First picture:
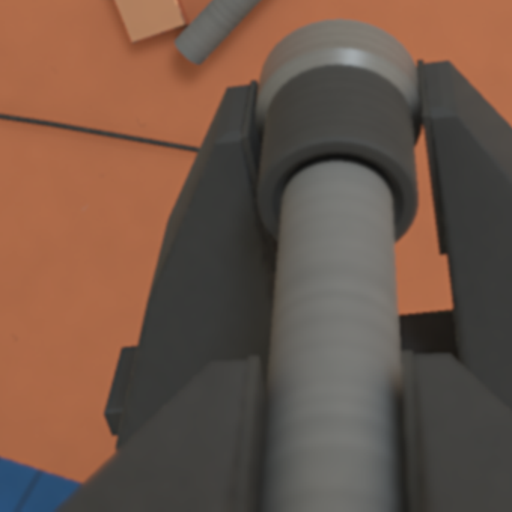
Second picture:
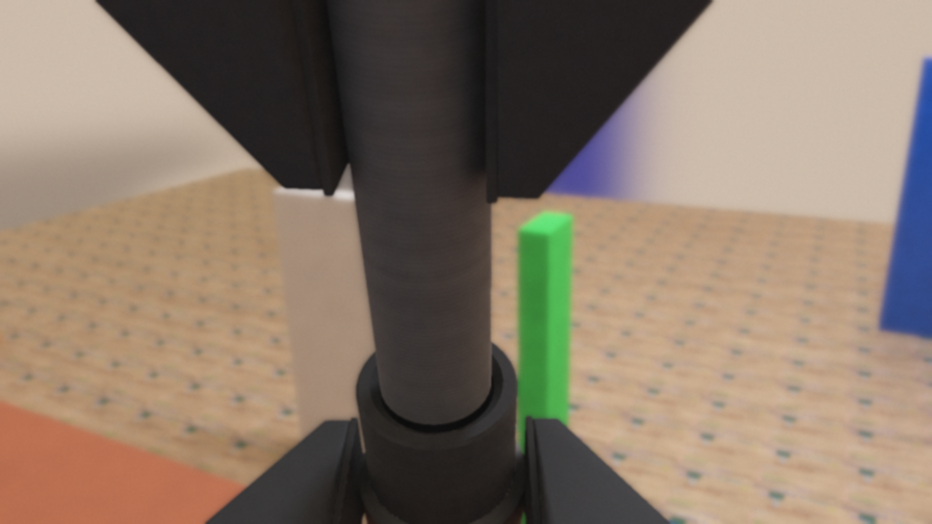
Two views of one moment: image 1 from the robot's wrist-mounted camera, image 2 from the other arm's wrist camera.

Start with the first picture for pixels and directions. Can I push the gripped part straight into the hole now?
Yes. It's lined up and straight, so slide it straight in.
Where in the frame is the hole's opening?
[338, 204]
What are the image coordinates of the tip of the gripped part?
[337, 205]
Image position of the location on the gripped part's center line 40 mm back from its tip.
[333, 499]
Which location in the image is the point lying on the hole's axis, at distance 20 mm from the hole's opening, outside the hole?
[336, 328]
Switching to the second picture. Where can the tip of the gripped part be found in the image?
[435, 380]
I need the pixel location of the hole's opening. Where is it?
[436, 380]
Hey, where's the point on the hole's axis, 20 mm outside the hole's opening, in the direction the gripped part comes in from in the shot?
[427, 246]
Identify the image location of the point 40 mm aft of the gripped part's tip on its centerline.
[414, 54]
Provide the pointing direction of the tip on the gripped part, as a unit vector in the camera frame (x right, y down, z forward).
[0.02, 0.78, 0.62]
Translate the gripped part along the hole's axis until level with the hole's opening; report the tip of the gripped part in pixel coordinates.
[435, 381]
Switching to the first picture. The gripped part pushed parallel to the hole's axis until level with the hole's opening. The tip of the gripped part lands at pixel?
[337, 204]
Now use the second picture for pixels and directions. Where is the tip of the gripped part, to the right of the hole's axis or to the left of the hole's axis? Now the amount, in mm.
left, 0.1 mm
